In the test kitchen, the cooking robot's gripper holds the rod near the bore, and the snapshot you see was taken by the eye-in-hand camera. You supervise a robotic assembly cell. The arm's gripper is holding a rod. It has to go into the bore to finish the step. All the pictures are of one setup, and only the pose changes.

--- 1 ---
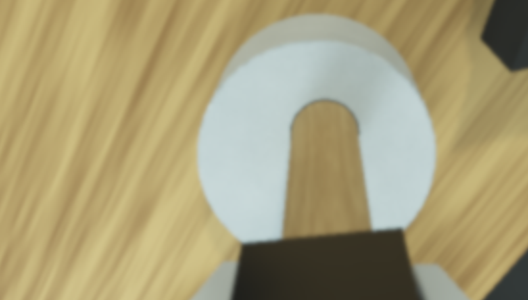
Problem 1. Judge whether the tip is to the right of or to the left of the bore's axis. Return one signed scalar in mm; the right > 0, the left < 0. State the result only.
0
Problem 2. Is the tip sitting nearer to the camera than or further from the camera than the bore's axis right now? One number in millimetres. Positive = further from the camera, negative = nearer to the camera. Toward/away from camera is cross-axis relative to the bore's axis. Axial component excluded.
0
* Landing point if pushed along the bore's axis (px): (324, 133)
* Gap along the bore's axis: 0 mm

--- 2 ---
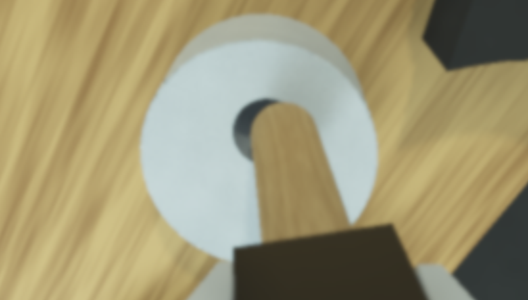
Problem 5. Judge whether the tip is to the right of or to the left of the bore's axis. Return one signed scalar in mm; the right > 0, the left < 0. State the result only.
+5
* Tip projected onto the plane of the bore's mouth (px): (284, 133)
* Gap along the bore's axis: 2 mm

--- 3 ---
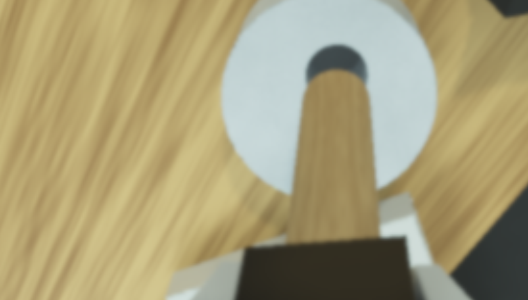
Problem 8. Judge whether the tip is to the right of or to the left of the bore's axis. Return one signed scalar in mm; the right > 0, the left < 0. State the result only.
0
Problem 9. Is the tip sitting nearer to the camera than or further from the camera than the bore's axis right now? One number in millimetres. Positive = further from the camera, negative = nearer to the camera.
-2
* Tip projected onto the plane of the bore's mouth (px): (334, 70)
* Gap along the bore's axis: 29 mm

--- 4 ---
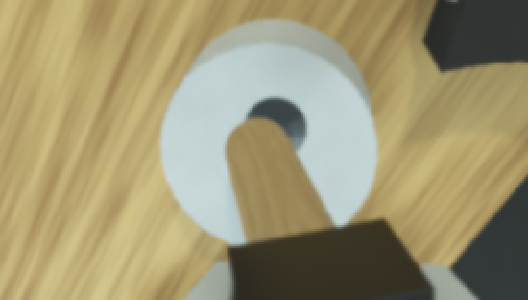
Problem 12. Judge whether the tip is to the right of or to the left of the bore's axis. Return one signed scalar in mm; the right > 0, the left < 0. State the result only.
-4
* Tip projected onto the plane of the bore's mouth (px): (262, 127)
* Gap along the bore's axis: 19 mm

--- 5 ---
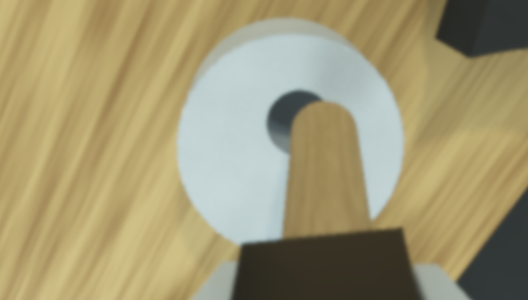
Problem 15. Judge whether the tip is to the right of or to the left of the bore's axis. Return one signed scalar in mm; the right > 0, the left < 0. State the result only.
+6
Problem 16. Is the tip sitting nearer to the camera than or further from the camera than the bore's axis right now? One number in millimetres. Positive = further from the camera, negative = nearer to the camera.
+2
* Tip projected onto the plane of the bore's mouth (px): (320, 123)
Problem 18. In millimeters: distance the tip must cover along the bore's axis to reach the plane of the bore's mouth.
Hard to tell when looking along the axis: about 8 to 29 mm. A side view would help.
